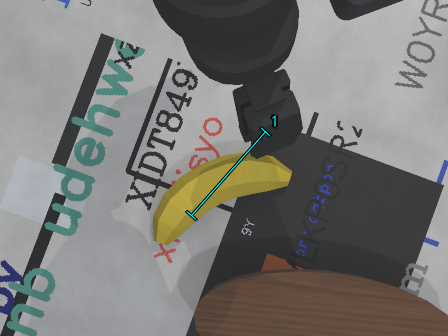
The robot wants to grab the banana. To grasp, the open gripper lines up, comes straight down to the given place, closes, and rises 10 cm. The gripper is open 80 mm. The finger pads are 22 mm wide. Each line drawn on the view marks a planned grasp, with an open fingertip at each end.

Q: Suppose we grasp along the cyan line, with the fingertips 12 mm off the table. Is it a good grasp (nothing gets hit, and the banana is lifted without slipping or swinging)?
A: No
